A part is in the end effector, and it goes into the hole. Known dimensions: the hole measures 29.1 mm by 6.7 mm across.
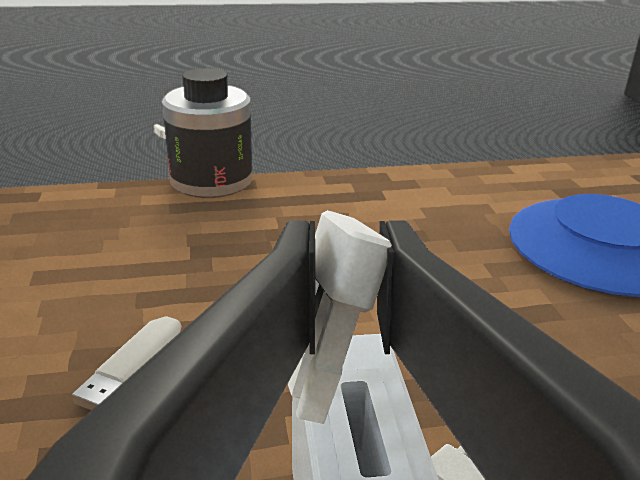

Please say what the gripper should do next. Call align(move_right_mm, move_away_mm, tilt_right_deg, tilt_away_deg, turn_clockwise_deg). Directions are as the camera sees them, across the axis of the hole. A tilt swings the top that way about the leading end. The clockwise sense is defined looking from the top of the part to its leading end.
align(14.0, 6.4, -14, -24, -1)

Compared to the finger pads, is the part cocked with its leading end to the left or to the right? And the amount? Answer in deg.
Left, 17 degrees

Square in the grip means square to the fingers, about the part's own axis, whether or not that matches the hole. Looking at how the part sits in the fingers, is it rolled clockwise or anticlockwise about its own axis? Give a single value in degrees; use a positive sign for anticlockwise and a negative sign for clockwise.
11
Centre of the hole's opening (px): (364, 425)
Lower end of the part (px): (301, 394)
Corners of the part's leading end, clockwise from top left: (281, 370), (304, 375), (325, 424), (297, 418)
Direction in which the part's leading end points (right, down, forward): [-0.29, 0.95, 0.12]
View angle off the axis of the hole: 44 degrees
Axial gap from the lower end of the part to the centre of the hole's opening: 14.3 mm
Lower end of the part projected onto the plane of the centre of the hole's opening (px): (300, 443)
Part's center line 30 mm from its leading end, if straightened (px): (303, 275)
